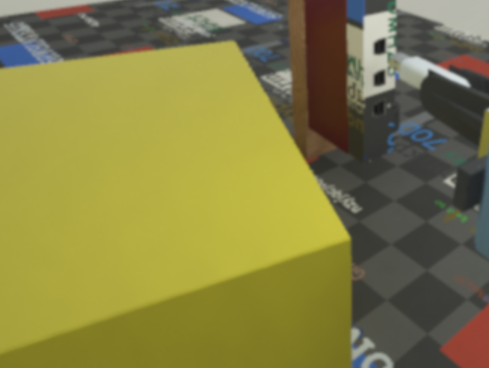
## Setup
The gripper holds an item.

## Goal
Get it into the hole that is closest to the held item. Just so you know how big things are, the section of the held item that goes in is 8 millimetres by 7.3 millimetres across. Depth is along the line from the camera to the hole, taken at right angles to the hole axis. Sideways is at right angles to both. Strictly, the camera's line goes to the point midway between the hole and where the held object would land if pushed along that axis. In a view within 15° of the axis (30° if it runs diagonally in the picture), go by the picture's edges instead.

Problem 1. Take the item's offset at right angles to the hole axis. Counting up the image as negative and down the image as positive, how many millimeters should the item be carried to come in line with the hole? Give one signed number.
-3.4 mm
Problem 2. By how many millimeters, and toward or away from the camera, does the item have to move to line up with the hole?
2.2 mm toward the camera.
